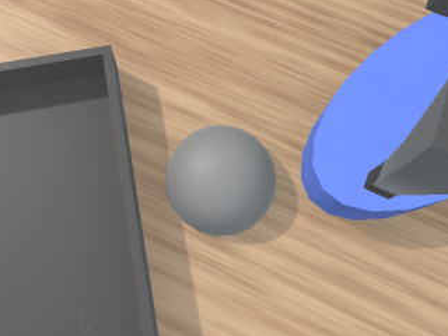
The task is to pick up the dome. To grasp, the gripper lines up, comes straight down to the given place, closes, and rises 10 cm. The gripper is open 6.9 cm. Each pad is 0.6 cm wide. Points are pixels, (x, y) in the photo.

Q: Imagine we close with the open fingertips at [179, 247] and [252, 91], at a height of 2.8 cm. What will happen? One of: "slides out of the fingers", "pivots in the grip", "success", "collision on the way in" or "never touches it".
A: never touches it
